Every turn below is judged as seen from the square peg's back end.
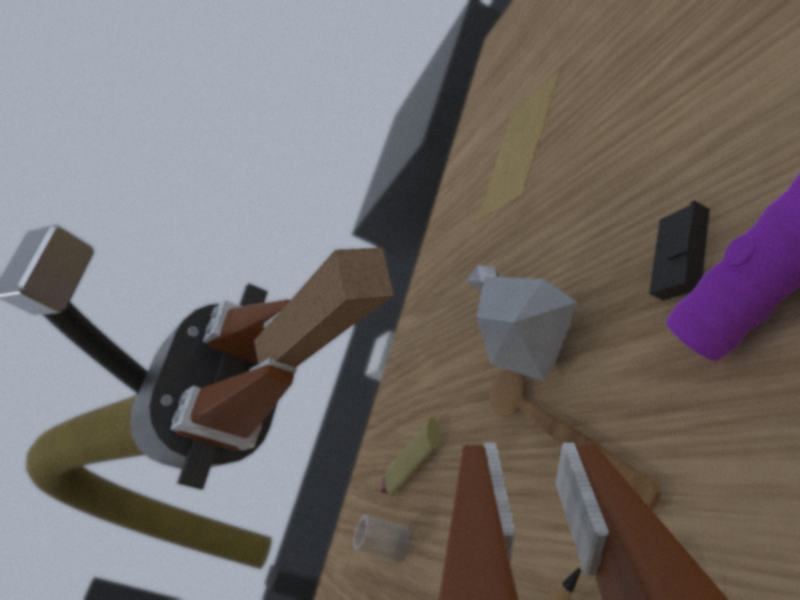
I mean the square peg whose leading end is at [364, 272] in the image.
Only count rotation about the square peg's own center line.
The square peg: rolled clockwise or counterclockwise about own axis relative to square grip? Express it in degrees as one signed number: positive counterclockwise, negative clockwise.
-27

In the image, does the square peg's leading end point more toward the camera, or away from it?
Toward

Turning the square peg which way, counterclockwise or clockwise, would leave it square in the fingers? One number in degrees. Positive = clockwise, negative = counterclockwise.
-27
